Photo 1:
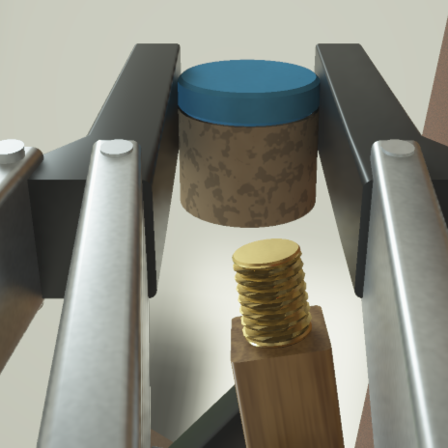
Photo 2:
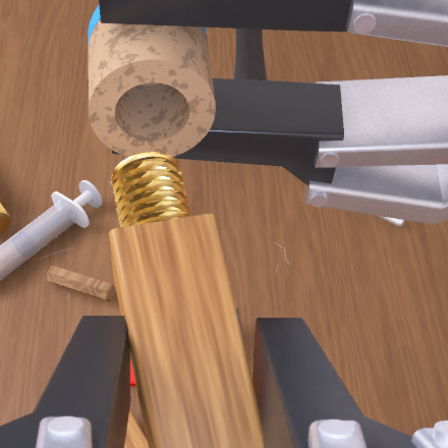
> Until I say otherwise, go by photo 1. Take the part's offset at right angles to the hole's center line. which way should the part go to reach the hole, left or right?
left

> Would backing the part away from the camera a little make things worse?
Yes

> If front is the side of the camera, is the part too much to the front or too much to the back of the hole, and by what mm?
Too much to the back, 2.5 mm.

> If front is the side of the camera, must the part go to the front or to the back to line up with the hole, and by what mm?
To the front, 2.5 mm.

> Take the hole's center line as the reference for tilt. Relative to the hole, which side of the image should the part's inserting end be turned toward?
Right

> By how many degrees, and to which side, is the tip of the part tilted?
9° to the left

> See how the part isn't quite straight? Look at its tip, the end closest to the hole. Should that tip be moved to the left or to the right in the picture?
Right

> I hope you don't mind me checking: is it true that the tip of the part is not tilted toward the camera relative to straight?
Yes

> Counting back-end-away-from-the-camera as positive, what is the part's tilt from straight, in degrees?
-8 degrees

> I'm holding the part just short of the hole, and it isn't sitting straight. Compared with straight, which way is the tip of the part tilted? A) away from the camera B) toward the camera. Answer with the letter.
A
